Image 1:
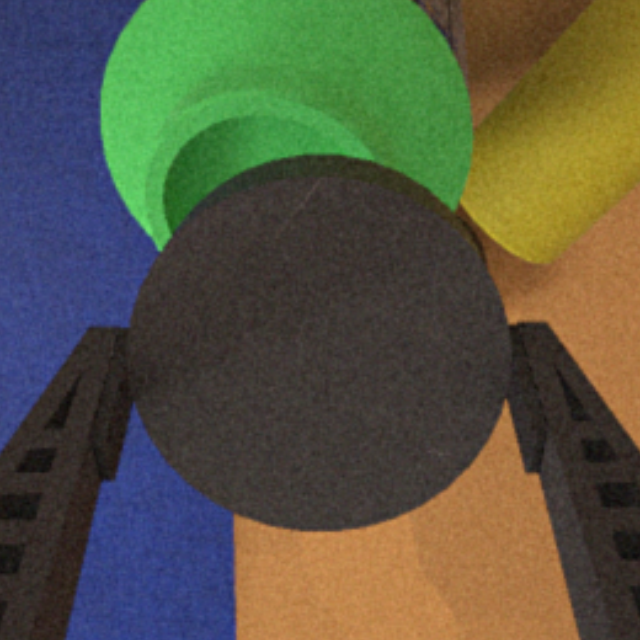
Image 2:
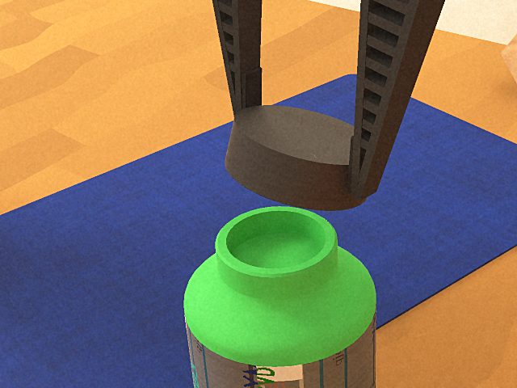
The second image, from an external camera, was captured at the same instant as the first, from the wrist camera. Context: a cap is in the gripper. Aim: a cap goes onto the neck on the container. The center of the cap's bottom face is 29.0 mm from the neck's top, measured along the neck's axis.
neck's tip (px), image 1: (267, 213)
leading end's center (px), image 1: (322, 323)
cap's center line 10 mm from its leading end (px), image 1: (321, 351)
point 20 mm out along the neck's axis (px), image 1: (249, 283)
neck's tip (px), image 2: (276, 238)
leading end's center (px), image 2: (296, 177)
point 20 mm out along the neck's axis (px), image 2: (273, 188)
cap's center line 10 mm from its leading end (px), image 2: (303, 148)
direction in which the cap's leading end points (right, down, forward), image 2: [-0.21, 0.89, 0.39]
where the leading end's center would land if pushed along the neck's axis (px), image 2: (299, 251)
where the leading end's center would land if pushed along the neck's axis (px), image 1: (338, 214)
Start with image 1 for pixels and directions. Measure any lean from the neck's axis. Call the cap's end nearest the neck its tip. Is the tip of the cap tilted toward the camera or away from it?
away
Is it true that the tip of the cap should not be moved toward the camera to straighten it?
No
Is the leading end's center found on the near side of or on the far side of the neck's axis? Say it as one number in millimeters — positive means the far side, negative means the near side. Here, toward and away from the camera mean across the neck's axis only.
-2.6
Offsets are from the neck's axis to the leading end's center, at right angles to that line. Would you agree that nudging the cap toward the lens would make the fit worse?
Yes
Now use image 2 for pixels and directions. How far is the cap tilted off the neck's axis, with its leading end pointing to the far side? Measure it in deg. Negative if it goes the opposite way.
-8.4
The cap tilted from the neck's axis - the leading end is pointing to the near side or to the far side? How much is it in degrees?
8.4 degrees to the near side
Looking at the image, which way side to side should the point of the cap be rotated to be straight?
Right
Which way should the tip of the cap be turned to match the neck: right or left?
Right
